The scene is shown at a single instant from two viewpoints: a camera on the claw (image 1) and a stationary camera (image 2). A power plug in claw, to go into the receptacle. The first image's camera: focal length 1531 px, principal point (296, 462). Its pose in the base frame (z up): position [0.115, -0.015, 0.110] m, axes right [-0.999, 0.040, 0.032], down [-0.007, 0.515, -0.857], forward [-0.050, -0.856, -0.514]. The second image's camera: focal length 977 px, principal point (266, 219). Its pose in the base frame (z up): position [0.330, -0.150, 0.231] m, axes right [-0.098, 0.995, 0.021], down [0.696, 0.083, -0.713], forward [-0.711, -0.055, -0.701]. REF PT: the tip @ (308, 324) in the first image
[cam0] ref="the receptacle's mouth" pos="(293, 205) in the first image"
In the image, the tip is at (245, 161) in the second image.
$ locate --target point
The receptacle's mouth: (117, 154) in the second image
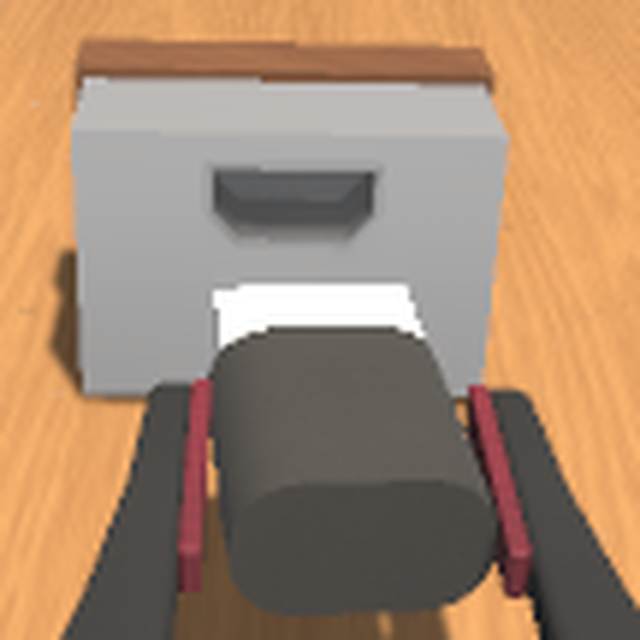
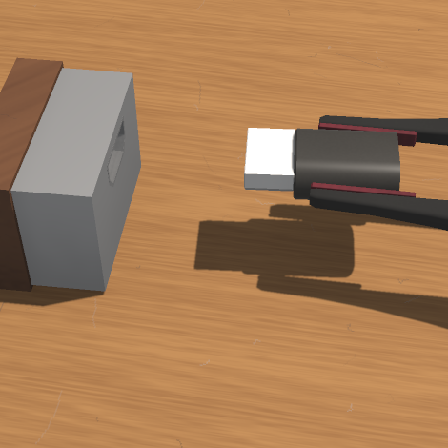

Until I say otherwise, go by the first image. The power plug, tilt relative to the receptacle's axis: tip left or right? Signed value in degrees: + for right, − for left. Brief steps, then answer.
Tip at (308, 324)
30 mm back along its center line: (341, 457)
If it were straight, that would be at (322, 458)
The difference has a component of 18.7 px right
At about 10.18 px/mm, that's 18.7 / 10.18 = 1.8 mm
Its tail end leans asin(1.8 / 30) = 3° that way, so its tip points left
Final answer: -3
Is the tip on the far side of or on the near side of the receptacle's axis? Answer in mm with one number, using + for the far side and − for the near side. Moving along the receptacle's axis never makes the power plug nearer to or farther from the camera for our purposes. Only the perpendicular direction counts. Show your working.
The first image: tip at (308, 324), receptacle at (293, 205)
The second image: tip at (245, 161), receptacle at (117, 154)
Let g be the gap along the axis, d the offset away from the first image's camera, and s the offset to the right in the first image
s ≈ 0.3 mm
In the first image it looks 13.6 mm out along the axis: 0.37 g + 0.93 d = 13.6
In the second image it looks 39.1 mm out along the axis: 0.98 g + 0.16 d + 0.14 s = 39.1
Solving: g = 40.1 mm, d = -1.3 mm
Final answer: -1.3
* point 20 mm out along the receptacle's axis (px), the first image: (300, 263)
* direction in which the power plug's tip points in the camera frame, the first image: [-0.10, -0.51, 0.85]
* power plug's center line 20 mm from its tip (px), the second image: (311, 164)
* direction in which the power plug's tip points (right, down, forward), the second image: [-1.00, -0.04, 0.01]
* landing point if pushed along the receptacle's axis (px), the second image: (116, 151)
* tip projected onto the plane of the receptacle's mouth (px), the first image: (294, 196)
